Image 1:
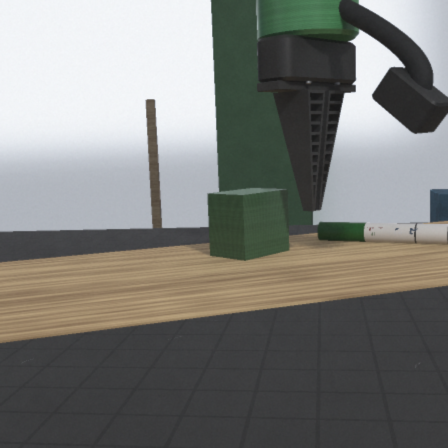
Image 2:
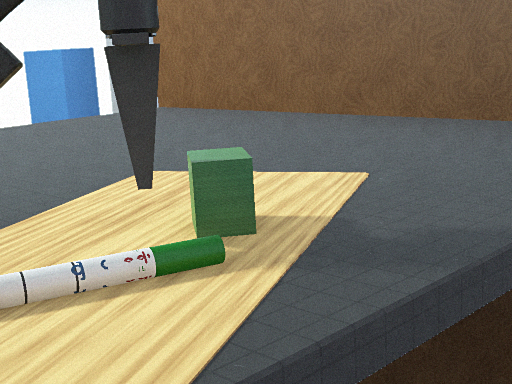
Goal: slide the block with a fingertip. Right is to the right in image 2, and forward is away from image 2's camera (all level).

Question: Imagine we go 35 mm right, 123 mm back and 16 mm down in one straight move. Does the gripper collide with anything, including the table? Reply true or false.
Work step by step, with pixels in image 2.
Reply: Path of the gripper's tip: (145, 187) to (183, 270)
Height above the table: 34 mm to 19 mm
Nothing is in the way.
Answer: false
